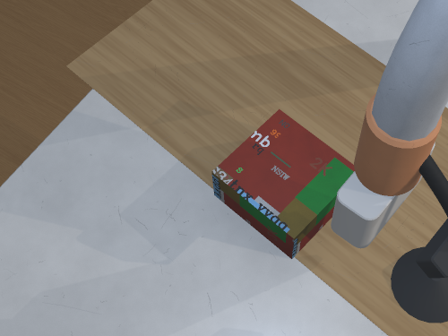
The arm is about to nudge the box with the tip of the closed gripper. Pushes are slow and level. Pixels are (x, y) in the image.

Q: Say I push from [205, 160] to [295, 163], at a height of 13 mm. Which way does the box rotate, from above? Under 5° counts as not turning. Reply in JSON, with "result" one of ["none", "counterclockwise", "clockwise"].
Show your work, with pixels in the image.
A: In the image, it goes mostly right.
The center of mass is at [285, 182]. Projected to the push's height, it's at [285, 188].
The push's line passes above the center of mass.
Pushing right, above the center of mass, turns it clockwise.
Answer: {"result": "clockwise"}
